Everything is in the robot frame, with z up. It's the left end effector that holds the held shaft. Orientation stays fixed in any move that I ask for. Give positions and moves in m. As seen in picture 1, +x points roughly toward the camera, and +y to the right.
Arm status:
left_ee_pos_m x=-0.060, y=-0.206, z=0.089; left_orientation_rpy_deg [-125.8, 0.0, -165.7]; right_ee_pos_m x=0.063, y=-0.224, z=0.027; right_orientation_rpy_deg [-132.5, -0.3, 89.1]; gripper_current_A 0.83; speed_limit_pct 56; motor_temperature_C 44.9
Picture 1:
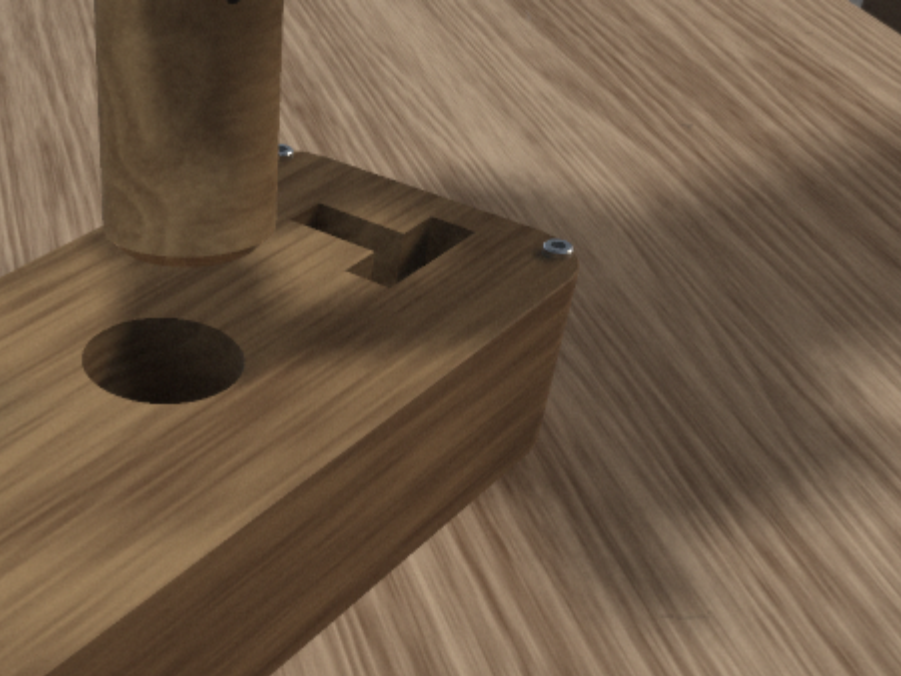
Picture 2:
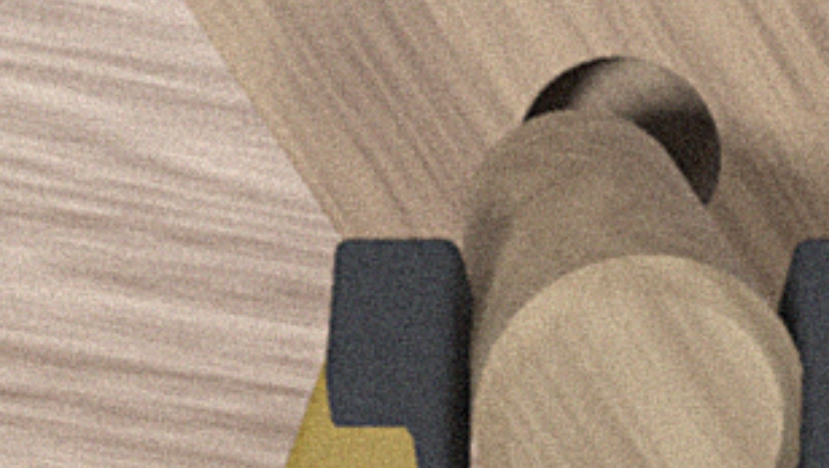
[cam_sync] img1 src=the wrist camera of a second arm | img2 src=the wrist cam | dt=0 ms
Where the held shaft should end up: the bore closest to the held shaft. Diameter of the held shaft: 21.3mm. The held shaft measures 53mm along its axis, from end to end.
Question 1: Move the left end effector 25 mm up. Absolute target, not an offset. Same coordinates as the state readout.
x=-0.060, y=-0.206, z=0.114
